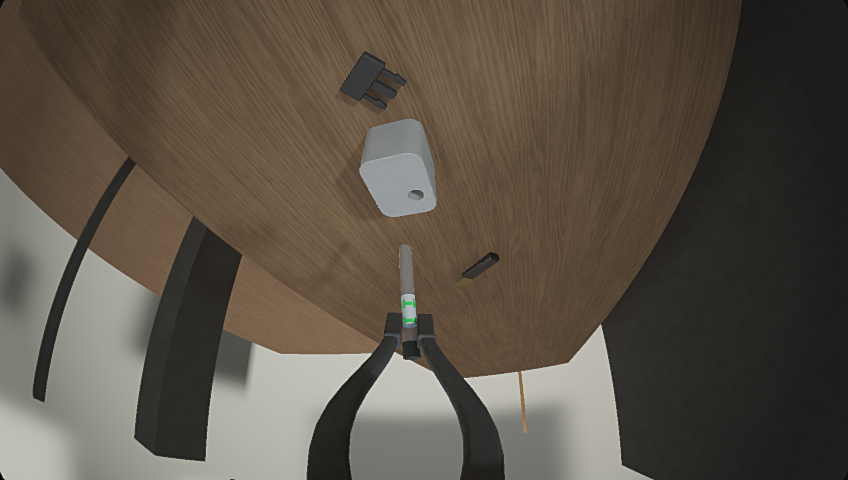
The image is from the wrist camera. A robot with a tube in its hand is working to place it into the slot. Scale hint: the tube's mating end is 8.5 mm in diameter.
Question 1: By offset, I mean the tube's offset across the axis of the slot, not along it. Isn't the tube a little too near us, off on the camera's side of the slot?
No

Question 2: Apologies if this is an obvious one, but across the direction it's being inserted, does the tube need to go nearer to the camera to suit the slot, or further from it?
nearer

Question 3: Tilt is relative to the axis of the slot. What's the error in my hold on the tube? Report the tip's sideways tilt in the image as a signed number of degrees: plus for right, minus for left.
-4°

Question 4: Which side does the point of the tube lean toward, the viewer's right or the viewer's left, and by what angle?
The viewer's left, 4°
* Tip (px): (405, 245)
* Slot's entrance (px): (416, 195)
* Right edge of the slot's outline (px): (424, 195)
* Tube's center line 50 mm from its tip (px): (409, 314)
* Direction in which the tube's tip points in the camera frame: [-0.08, -0.83, 0.55]
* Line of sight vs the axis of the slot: 48 degrees
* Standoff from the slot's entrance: 40.3 mm
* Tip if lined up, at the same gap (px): (416, 240)
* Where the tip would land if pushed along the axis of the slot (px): (406, 200)
